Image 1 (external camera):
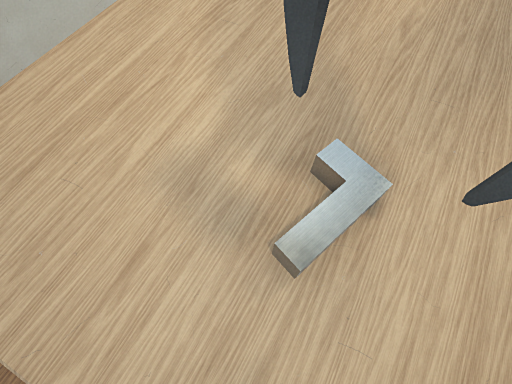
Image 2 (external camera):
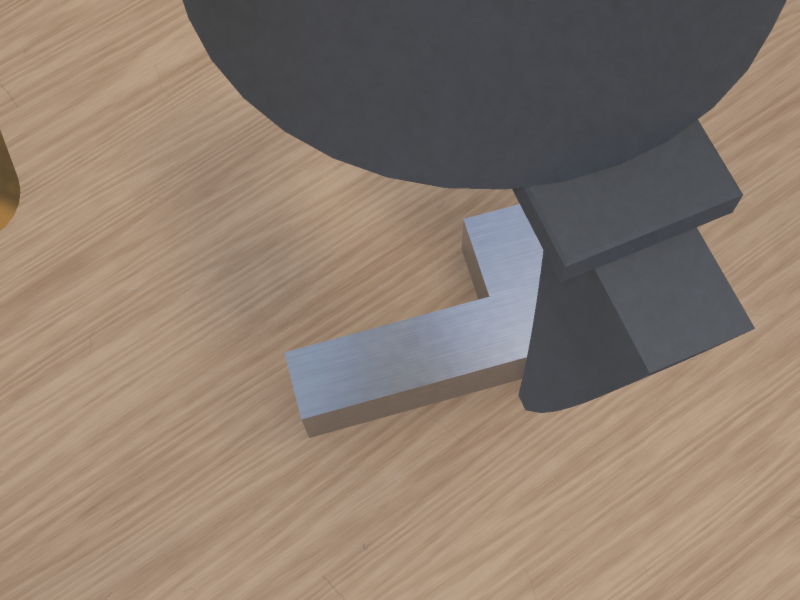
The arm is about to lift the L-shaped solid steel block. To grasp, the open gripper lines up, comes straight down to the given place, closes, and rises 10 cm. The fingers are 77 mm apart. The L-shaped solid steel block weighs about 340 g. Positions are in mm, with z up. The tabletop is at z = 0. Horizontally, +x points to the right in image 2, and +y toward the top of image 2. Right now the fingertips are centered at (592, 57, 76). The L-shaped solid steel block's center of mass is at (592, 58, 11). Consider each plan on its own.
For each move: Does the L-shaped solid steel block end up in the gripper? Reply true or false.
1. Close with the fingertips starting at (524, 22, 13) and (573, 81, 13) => false
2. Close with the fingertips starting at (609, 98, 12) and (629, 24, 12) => true
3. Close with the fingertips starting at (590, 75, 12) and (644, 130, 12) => false
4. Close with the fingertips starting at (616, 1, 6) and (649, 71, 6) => false
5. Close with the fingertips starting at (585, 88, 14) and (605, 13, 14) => true
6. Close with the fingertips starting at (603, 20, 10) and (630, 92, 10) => false
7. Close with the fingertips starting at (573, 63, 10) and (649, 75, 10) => true
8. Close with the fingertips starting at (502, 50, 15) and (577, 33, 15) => false
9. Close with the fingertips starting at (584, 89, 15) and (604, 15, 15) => true
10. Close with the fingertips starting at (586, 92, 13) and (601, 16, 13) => true
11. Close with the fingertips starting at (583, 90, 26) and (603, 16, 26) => false
